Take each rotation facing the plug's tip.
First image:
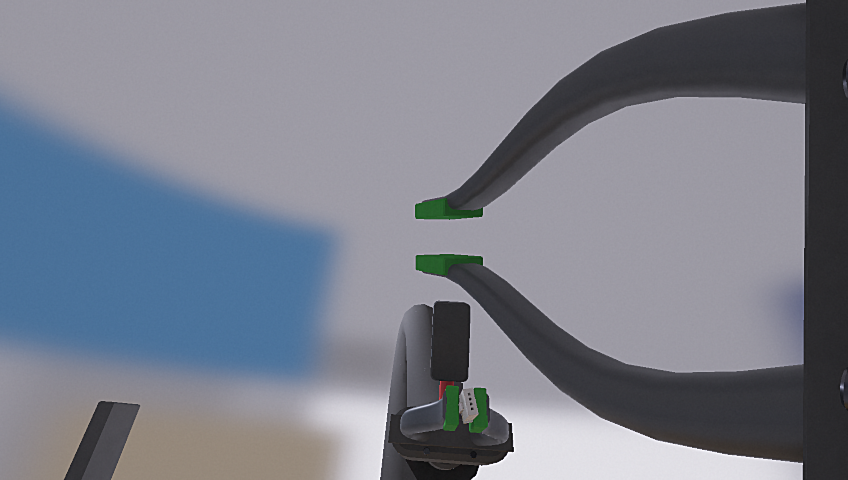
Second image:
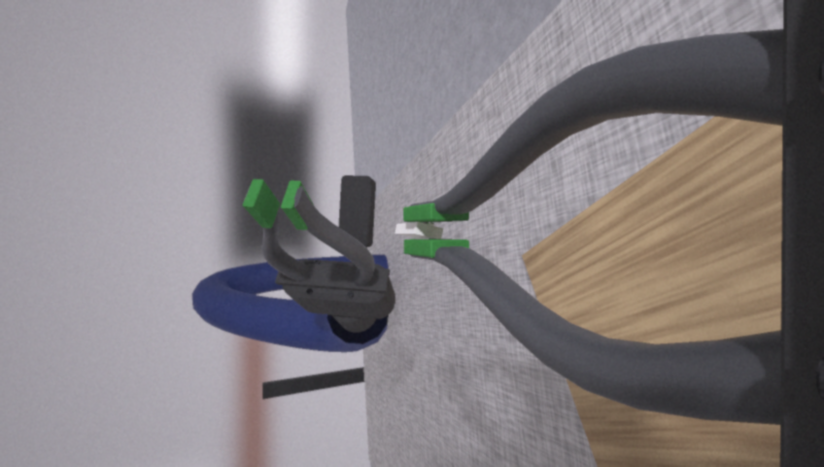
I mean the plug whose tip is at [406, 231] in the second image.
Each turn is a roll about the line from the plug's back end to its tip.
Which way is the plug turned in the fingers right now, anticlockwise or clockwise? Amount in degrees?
13 degrees anticlockwise
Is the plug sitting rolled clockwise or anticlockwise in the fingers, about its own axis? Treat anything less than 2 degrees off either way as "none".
anticlockwise
